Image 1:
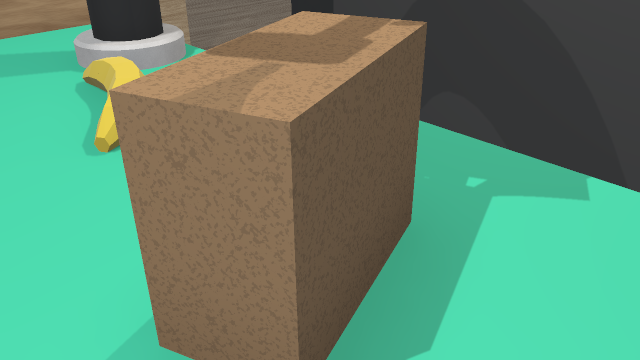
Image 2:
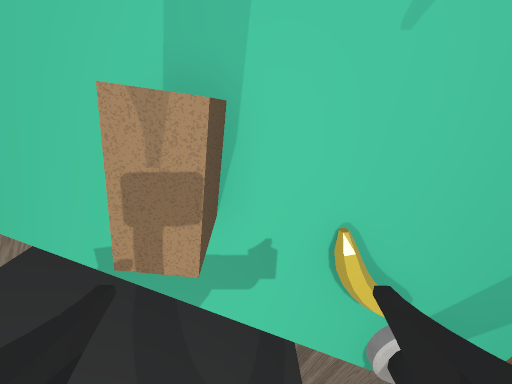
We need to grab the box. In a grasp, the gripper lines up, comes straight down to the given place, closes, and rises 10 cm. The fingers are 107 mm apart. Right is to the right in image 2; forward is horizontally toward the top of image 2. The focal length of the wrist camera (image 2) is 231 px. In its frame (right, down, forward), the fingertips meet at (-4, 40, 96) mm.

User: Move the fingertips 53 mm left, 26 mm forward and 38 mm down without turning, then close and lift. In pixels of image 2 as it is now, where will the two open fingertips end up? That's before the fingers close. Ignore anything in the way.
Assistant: (40, 197) and (247, 200)

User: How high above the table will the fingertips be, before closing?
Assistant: 89 mm

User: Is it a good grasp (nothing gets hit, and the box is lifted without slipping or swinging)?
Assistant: No.

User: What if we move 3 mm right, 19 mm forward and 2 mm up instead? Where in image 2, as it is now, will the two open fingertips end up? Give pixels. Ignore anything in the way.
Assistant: (109, 251) and (391, 253)
